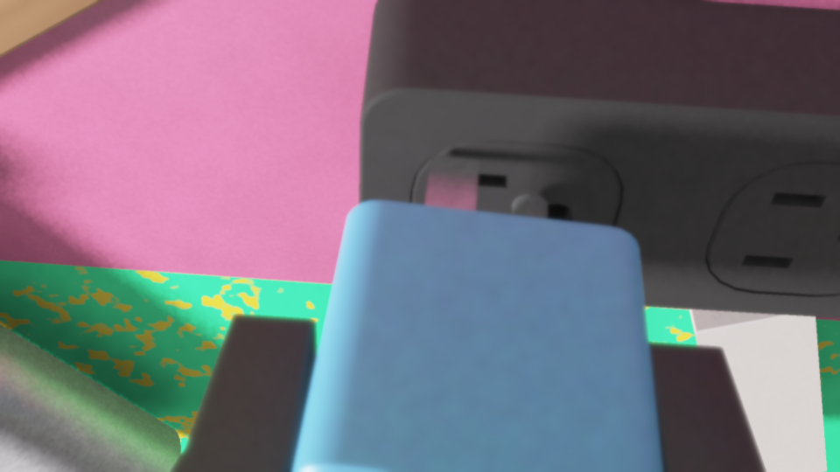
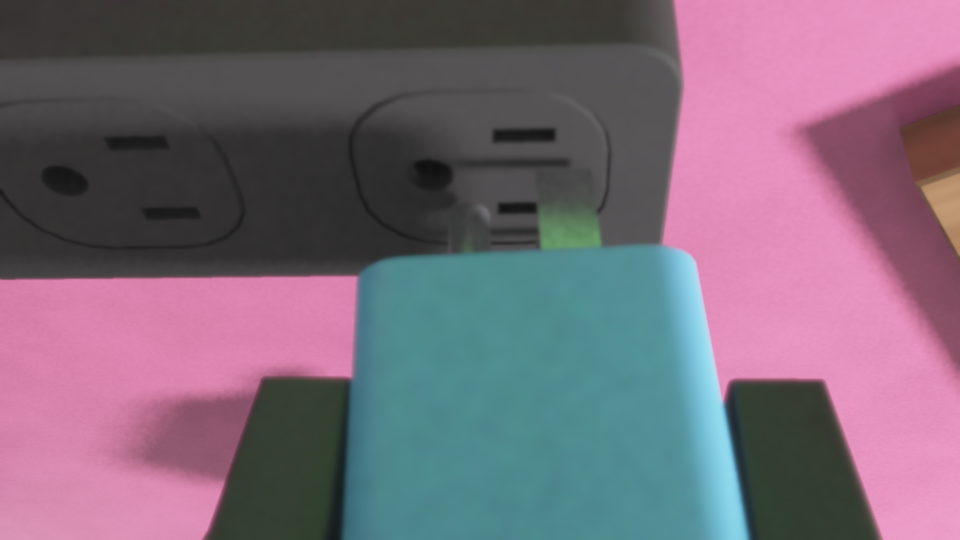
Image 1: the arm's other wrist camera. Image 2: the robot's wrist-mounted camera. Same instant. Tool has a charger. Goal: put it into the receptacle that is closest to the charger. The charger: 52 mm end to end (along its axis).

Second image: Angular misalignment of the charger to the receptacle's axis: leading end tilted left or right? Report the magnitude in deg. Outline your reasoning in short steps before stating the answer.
Leading end at (518, 209)
30 mm back along its center line: (533, 440)
If it were straight, that would be at (515, 441)
The difference has a component of 17.9 px right
At about 9.91 px/mm, that's 17.9 / 9.91 = 1.8 mm
Its back end leans asin(1.8 / 30) = 3° that way, so its leading end points left
Final answer: 3 deg left

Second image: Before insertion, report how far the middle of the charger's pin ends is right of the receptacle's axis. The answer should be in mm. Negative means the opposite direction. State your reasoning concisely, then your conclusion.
Leading end at (518, 209), receptacle at (480, 174)
Gap along the axis ≈ 1.7 mm
Pushed straight in, it lands at (518, 198)
Its miss has a component of 38.5 px right
Scale that way ≈ 8.52 px/mm
Offset = 38.5 / 8.52 = 4.5 mm
Final answer: 4.5

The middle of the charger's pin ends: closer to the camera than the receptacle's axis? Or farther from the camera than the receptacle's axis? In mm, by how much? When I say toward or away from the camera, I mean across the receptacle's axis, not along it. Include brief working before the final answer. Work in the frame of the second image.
The second image: leading end at (518, 209), receptacle at (480, 174)
The first image: leading end at (487, 198), receptacle at (513, 215)
Let g be the gap along the axis, d the offset away from the second image's camera, and s the offset to the right in the second image
s ≈ 4.5 mm
In the second image it looks 4.0 mm out along the axis: 0.76 g + 0.65 d - 0.02 s = 4.0
In the first image it looks -2.4 mm out along the axis: 0.7 g - 0.69 d - 0.16 s = -2.4
Solving: g = 1.8 mm, d = 4.2 mm
Final answer: 4.2 mm farther

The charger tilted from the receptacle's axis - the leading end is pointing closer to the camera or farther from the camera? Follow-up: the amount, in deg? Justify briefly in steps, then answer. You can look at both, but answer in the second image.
Leading end at (518, 209)
30 mm back along its center line: (533, 440)
If it were straight, that would be at (515, 441)
The difference has a component of 1.0 px closer to the camera
At about 4.42 px/mm, that's 1.0 / 4.42 = 0.2 mm
Its back end leans asin(0.2 / 30) = 0° that way
Final answer: 0 deg
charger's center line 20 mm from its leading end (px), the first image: (480, 311)
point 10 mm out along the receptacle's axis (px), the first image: (516, 267)
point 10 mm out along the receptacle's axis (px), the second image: (478, 243)
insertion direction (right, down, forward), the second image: [0.03, -0.81, 0.58]
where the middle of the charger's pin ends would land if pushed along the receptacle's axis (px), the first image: (487, 190)
